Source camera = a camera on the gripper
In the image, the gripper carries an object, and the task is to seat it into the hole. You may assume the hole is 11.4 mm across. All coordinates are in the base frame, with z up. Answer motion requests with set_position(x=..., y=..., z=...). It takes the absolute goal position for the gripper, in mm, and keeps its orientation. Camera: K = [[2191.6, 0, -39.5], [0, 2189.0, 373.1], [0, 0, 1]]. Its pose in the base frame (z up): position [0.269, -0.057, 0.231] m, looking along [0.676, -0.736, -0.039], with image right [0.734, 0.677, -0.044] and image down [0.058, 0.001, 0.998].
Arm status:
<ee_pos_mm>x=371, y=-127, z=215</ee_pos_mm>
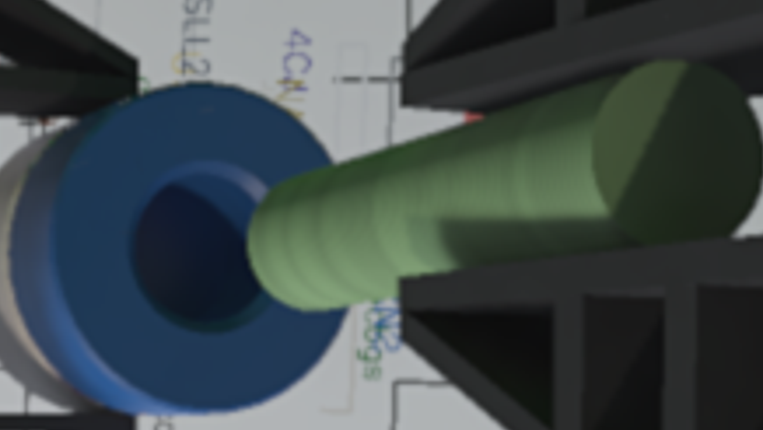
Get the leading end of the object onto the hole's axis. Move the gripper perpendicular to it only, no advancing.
set_position(x=372, y=-127, z=214)
